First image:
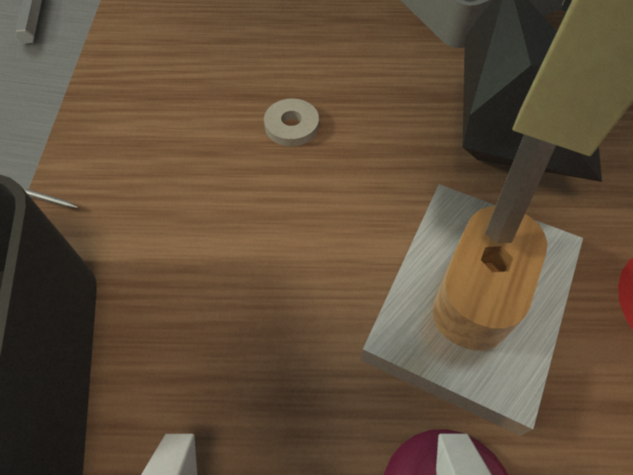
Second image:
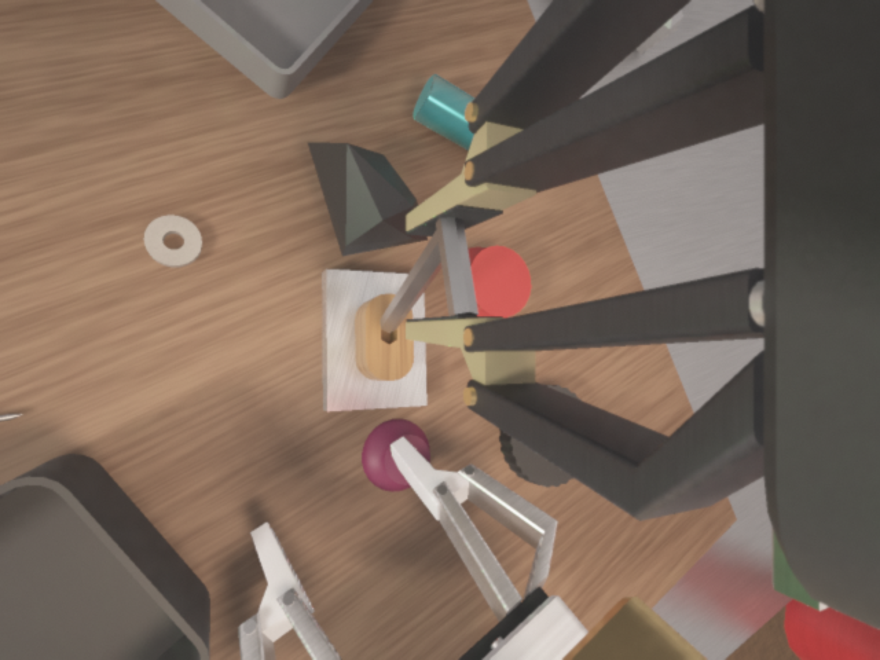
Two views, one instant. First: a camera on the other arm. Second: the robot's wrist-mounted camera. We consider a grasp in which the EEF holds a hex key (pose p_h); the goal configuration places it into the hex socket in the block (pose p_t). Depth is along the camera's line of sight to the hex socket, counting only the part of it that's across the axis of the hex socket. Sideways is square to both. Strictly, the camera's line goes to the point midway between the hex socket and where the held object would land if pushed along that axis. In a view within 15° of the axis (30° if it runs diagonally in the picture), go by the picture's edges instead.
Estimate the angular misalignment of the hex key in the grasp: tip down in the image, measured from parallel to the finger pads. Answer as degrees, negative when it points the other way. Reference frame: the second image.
19.8
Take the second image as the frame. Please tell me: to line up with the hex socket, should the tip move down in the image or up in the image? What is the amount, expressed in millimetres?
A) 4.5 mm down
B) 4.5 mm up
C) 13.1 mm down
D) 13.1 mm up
A
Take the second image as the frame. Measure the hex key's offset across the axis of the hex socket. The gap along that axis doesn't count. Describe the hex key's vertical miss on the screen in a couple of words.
Too far up
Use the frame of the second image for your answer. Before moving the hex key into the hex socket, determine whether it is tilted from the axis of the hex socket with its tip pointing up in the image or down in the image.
Down
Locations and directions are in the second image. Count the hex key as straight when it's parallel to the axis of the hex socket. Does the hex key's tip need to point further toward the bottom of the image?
No
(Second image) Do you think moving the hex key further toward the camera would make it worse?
Yes
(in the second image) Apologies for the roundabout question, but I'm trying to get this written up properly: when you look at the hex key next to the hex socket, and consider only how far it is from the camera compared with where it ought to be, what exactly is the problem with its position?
It's too close to the camera
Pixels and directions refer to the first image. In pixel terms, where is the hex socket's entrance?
(496, 259)
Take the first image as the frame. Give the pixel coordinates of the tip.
(499, 235)
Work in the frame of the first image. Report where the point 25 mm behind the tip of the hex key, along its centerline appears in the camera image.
(530, 162)
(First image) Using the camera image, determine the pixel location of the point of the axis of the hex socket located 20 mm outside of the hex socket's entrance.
(521, 221)
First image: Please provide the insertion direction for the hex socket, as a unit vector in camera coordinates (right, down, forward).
[0.00, 0.51, 0.86]
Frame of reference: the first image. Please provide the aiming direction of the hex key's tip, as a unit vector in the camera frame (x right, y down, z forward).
[-0.06, 0.72, 0.69]
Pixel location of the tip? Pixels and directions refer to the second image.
(388, 324)
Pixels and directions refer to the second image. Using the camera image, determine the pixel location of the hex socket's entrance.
(389, 334)
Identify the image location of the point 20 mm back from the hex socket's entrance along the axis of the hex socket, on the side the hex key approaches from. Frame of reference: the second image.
(404, 331)
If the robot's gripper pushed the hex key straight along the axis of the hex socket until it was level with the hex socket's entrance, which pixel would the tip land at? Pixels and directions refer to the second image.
(384, 325)
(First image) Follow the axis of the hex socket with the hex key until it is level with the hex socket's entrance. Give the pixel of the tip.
(493, 245)
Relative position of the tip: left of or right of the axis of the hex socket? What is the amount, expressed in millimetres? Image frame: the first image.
Left, 2.9 mm
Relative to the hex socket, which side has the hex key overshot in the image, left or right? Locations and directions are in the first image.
Left
